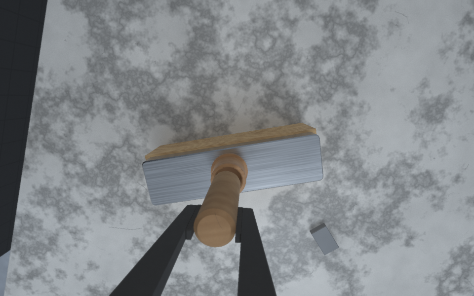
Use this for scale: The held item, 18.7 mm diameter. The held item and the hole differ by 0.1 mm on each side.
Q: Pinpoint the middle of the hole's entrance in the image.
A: [228, 180]
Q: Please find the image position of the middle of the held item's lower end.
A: [226, 183]
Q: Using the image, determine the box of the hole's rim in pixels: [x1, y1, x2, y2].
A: [214, 167, 242, 193]
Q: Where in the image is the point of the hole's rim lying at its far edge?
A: [226, 193]
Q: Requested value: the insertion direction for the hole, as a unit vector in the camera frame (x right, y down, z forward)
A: [0.00, -0.20, 0.98]
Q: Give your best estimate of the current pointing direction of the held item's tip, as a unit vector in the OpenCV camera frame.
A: [0.05, -0.20, 0.98]
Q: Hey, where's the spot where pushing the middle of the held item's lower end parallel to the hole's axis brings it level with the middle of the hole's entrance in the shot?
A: [227, 179]
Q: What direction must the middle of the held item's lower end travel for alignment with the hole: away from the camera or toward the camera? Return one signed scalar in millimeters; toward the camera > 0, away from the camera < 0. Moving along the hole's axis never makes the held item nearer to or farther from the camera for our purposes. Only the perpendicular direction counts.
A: -0.4
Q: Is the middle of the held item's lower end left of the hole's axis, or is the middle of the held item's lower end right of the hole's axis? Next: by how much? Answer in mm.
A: 1.0 mm left
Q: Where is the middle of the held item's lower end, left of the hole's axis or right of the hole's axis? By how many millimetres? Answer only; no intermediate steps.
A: 1.0 mm left
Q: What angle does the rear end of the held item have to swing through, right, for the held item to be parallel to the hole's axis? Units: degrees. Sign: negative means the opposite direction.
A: 3
